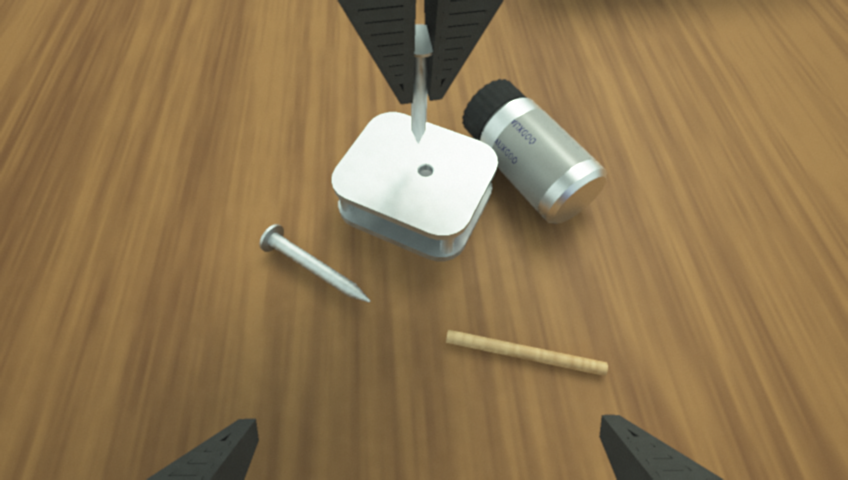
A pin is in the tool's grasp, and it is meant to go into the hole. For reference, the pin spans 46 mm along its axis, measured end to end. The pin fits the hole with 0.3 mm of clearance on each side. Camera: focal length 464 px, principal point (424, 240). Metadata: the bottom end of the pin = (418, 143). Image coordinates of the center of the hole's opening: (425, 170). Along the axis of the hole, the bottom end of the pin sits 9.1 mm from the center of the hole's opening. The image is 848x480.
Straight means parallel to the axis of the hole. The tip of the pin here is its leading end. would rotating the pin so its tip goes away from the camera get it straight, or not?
no
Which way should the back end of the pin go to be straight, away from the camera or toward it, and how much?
Away from the camera, 5.7 degrees.
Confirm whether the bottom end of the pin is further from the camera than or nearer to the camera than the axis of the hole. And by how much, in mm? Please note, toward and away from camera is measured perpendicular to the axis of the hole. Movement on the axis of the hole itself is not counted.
further, 5.0 mm
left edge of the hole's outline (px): (418, 170)
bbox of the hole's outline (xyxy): [418, 164, 433, 176]
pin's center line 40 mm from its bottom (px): (419, 56)
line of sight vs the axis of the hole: 39.2 deg
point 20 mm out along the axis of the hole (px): (426, 132)
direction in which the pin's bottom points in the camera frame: [-0.02, 0.42, 0.91]
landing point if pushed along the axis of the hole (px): (418, 159)
